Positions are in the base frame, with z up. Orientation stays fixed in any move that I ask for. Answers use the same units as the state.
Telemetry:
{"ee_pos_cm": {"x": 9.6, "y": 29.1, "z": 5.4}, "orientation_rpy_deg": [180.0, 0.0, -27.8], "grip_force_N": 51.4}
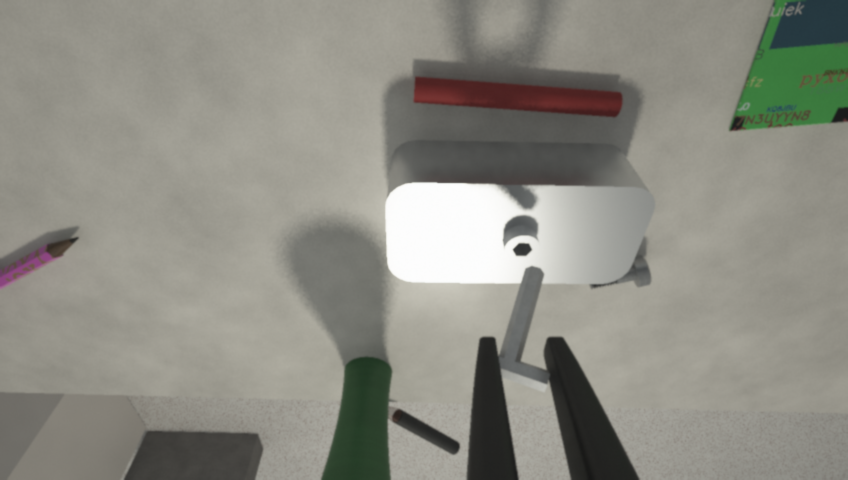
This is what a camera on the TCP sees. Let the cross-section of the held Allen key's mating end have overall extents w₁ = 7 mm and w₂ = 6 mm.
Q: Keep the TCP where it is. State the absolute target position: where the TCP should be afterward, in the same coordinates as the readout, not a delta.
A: {"x": 9.6, "y": 29.1, "z": 5.4}

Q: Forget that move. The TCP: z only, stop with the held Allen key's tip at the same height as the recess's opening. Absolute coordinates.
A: {"x": 9.6, "y": 29.1, "z": 4.1}
